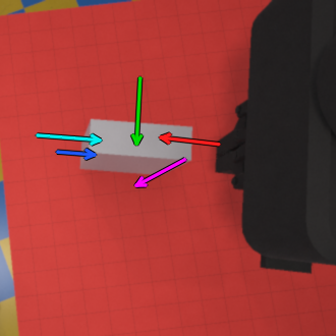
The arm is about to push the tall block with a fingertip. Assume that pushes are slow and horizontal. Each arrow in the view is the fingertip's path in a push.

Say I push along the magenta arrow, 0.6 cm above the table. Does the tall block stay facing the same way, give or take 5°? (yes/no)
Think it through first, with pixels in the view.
The push goes from (184, 159) to (136, 185).
In the view, it goes mostly left.
The center of mass is at (129, 150). Projected to the push's height, it's at (122, 157).
The push's line passes below the center of mass.
Pushing left, below the center of mass, turns it clockwise.
Answer: no
